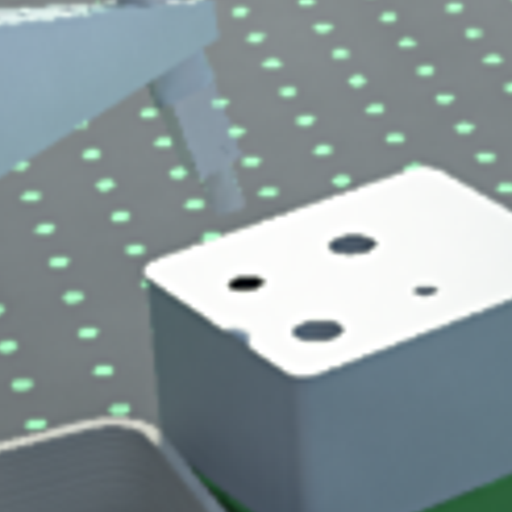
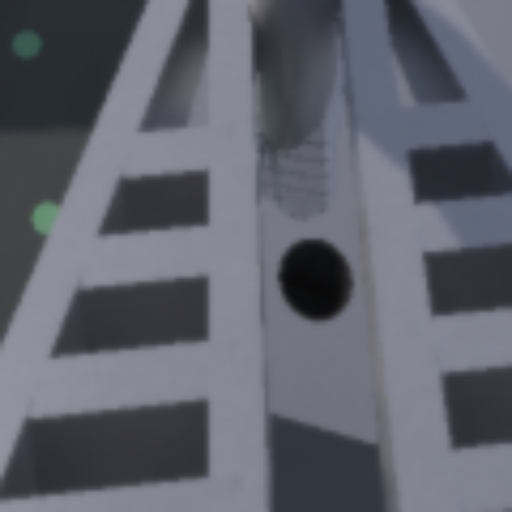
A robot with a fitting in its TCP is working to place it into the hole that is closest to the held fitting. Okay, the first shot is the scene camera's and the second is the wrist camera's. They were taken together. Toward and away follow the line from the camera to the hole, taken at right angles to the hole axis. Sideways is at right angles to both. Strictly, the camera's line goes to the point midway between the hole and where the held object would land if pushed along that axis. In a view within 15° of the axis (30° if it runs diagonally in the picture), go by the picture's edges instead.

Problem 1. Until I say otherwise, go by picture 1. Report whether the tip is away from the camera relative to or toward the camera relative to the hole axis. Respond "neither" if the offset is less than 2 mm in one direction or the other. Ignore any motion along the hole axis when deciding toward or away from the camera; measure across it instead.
Away
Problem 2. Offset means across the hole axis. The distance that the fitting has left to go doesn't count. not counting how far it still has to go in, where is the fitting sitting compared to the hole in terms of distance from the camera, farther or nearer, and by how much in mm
farther, 4 mm
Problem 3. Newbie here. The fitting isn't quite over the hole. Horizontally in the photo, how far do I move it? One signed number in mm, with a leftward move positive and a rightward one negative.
-2 mm
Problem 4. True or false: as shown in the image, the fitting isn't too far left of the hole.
False
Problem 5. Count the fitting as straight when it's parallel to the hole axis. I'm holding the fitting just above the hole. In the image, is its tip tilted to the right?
Yes
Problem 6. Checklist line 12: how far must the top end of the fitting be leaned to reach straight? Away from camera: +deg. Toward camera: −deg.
-5.2°
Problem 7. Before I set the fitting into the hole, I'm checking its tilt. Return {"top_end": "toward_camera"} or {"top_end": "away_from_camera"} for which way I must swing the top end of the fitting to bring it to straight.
{"top_end": "toward_camera"}
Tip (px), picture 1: (229, 207)
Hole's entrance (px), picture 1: (246, 283)
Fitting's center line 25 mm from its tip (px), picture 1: (181, 83)
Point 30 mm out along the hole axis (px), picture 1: (234, 133)
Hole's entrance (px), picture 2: (315, 279)
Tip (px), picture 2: (303, 184)
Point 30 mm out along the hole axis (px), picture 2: (394, 98)
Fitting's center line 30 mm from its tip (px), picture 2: (296, 31)
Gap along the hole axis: 13 mm
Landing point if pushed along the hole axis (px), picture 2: (271, 261)
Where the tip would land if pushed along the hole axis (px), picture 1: (234, 273)
